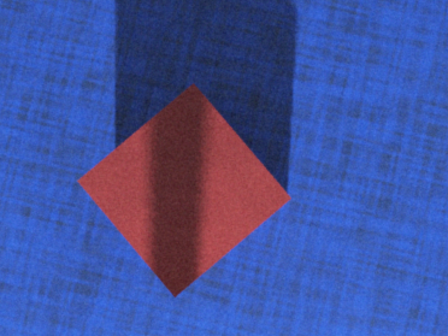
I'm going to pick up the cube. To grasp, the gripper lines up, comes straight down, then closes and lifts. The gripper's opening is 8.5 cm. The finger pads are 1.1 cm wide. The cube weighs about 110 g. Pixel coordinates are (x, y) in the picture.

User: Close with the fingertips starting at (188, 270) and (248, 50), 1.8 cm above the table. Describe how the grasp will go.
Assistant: A finger hits the cube on the way in.
